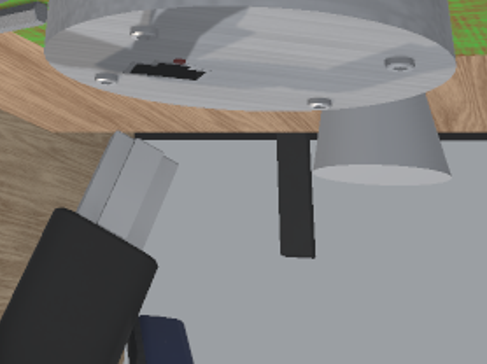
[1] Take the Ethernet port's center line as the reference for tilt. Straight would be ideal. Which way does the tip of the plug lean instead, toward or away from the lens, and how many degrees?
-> Away from the lens, 4.4°
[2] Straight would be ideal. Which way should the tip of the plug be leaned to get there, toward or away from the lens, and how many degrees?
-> Toward the lens, 4.4°
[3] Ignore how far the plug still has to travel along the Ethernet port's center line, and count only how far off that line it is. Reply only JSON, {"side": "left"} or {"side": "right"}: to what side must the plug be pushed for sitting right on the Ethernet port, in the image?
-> {"side": "right"}
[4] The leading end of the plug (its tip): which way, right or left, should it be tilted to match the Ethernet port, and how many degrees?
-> Left, 22.4°
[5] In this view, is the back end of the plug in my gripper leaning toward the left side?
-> Yes
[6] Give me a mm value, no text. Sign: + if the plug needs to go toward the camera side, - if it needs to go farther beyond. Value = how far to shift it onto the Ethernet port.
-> 4.7
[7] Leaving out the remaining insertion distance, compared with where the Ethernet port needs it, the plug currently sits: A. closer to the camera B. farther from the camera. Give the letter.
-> B
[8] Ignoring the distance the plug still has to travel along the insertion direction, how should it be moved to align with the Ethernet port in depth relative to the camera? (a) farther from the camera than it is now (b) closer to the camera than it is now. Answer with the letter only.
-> b
